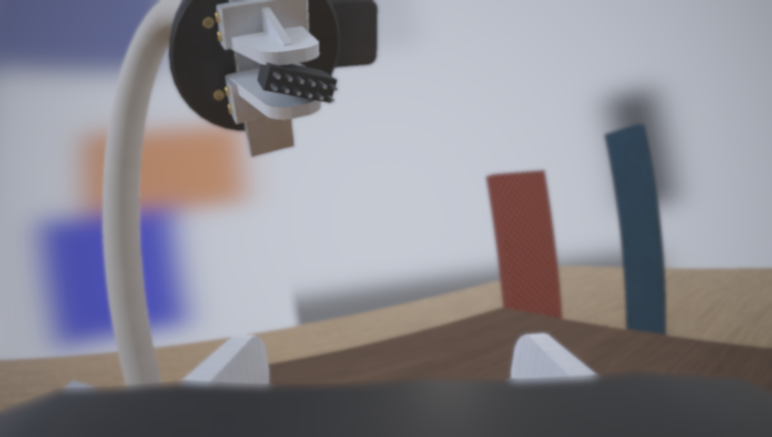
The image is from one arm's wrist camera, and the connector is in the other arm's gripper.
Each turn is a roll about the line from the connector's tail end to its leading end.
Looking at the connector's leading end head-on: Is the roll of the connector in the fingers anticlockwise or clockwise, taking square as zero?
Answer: Clockwise

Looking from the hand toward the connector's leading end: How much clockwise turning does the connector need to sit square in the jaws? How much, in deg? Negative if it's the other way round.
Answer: 21

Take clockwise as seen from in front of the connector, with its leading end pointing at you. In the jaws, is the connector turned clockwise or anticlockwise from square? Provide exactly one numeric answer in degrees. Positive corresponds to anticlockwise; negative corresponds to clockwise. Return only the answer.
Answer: -21

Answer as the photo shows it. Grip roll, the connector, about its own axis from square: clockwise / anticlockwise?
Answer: Clockwise
